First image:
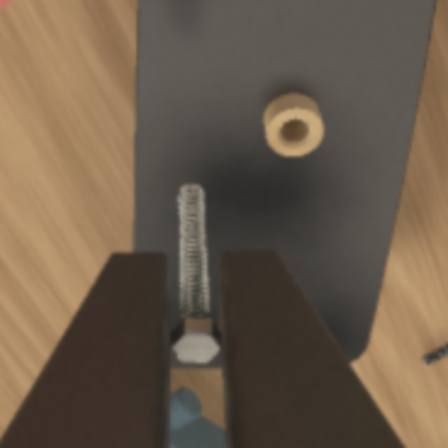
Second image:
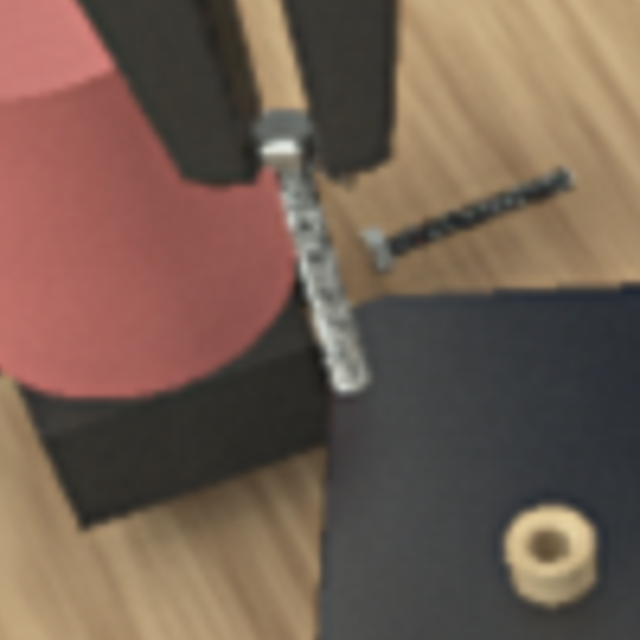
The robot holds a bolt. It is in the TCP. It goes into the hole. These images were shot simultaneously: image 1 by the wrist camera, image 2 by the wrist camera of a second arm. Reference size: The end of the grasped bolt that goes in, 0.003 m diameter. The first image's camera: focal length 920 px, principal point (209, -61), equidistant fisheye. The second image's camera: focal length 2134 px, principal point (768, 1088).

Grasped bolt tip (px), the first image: (191, 192)
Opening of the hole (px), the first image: (295, 132)
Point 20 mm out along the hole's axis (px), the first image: (313, 219)
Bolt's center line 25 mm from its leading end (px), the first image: (196, 337)
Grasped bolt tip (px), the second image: (350, 380)
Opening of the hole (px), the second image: (549, 541)
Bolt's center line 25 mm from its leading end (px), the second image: (286, 144)
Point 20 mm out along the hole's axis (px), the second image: (523, 388)
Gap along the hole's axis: 18.8 mm
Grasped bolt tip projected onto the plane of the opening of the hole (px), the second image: (389, 524)
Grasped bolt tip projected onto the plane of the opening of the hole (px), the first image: (188, 112)

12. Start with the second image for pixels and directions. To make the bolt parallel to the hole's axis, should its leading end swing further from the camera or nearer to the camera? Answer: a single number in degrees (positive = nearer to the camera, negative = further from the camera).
0.0

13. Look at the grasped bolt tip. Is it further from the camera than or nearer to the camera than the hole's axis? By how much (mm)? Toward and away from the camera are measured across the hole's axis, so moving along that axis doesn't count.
Further, 5.9 mm

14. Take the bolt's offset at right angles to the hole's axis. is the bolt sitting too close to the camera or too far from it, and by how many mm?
too far from the camera, 5.9 mm

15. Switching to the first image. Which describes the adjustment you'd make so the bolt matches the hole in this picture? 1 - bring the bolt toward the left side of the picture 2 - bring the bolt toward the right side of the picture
2

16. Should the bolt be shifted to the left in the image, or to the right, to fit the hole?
It should be shifted to the right.
